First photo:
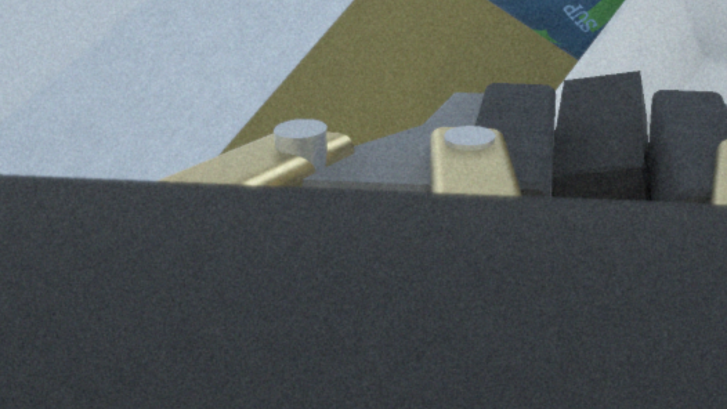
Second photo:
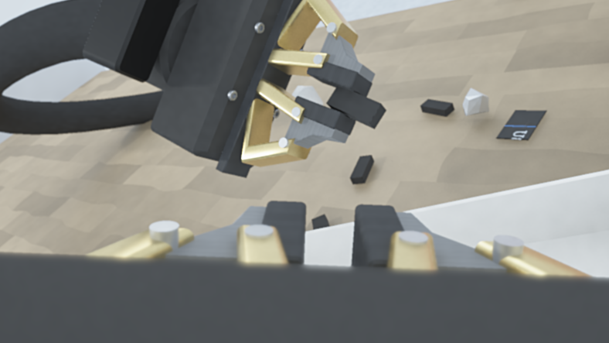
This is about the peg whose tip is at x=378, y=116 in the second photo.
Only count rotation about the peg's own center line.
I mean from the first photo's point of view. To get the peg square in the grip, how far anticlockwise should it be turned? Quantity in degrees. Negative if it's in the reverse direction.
-12
